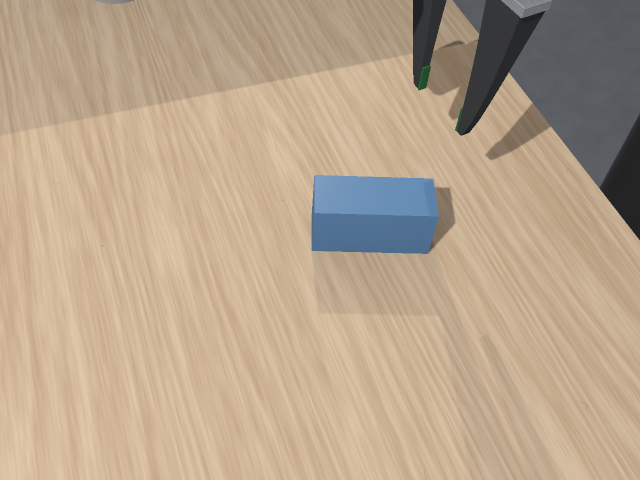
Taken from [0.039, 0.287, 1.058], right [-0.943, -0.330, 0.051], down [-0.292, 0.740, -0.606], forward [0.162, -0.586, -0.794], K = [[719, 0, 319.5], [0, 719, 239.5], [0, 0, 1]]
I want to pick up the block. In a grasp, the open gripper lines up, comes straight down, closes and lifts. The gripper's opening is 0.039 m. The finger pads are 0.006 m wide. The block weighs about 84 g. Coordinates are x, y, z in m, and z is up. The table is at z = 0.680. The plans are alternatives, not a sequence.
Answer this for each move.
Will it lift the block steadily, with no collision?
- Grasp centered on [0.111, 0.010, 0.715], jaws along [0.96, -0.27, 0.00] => No.
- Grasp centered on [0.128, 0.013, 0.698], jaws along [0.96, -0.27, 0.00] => No.
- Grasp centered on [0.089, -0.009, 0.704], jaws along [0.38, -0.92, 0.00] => Yes.
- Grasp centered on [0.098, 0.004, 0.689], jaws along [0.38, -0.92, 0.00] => No.
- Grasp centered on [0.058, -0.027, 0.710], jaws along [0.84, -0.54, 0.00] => No.
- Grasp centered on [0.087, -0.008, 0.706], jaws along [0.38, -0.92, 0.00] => Yes.
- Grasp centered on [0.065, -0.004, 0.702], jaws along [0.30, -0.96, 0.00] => No.
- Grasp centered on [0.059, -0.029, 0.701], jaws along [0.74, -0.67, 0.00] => No.
